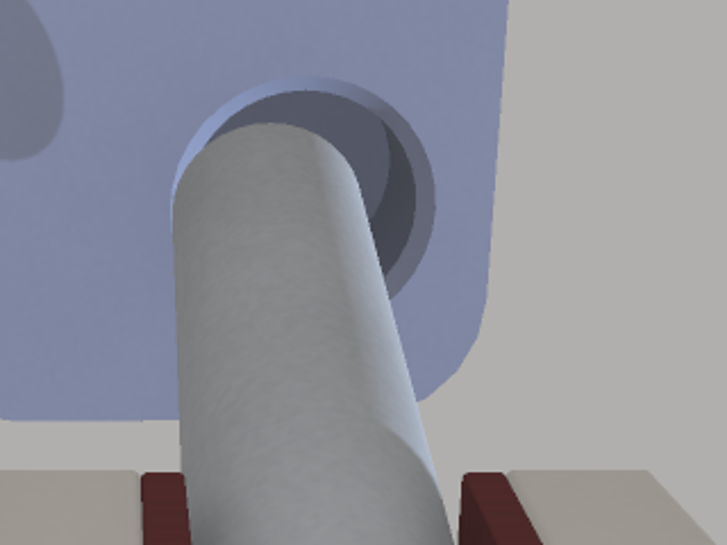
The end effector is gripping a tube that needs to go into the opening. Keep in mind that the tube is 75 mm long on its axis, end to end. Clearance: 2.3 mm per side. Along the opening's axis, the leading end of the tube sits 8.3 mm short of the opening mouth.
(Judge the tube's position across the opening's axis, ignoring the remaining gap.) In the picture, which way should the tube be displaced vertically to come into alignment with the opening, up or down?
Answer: Down
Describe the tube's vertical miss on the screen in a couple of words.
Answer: Too far up
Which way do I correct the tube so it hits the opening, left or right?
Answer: right
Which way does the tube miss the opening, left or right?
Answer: left
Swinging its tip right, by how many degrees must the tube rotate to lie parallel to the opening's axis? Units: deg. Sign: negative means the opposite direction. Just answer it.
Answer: -1
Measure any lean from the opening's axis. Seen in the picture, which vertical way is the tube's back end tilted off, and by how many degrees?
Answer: Down, 9°
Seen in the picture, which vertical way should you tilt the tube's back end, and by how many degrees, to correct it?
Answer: Up, 9°
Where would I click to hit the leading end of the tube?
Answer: (266, 212)
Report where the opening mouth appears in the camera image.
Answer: (302, 209)
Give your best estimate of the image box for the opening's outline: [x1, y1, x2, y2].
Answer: [188, 94, 418, 318]
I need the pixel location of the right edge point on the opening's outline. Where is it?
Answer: (418, 209)
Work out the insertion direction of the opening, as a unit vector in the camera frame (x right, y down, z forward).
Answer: [0.00, -0.35, 0.94]
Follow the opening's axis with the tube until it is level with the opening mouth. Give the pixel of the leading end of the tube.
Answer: (259, 189)
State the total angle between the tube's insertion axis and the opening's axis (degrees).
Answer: 9°
